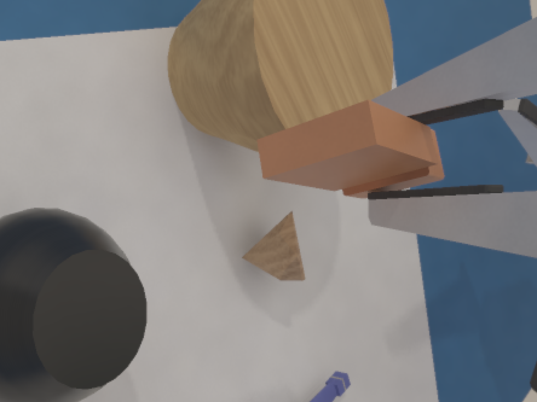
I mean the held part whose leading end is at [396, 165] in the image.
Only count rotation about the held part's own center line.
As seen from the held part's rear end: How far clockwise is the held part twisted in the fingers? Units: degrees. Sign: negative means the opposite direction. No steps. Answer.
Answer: -12
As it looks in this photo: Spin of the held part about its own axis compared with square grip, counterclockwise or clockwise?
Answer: Counterclockwise
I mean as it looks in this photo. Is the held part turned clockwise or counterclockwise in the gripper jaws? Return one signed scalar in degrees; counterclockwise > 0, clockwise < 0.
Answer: 12
